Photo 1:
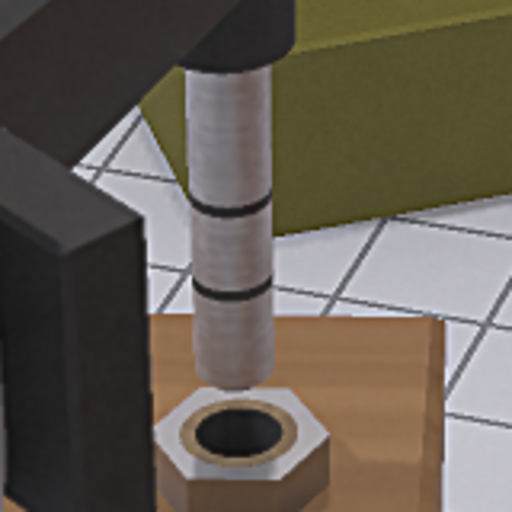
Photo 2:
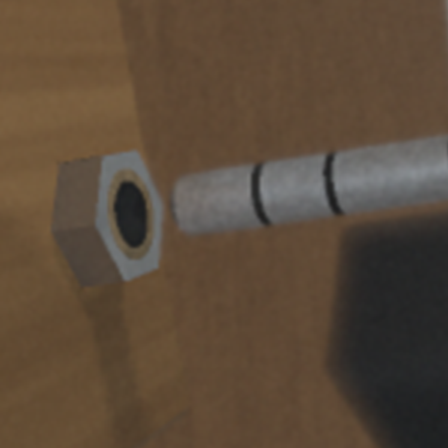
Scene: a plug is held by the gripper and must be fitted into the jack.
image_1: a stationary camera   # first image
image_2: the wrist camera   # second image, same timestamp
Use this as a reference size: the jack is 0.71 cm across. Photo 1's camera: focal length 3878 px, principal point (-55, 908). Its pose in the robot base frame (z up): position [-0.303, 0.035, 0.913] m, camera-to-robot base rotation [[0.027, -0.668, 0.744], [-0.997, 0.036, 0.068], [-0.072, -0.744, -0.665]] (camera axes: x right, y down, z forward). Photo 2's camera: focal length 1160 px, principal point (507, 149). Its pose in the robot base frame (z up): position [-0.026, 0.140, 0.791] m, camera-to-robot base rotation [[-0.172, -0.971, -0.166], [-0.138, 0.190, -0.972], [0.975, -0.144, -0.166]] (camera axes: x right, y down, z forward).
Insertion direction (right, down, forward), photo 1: [0.07, 0.74, 0.66]
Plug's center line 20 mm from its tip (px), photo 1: (229, 156)
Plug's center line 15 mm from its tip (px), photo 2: (320, 186)
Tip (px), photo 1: (235, 376)
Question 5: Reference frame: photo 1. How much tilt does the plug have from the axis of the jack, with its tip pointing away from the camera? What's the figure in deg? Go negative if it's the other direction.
0.0
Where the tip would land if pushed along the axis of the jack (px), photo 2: (130, 214)
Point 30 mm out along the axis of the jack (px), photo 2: (412, 173)
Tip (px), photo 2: (180, 206)
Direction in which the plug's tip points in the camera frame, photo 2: [-0.98, 0.14, 0.17]
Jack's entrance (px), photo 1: (238, 433)
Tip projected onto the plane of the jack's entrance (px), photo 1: (236, 432)
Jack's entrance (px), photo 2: (131, 214)
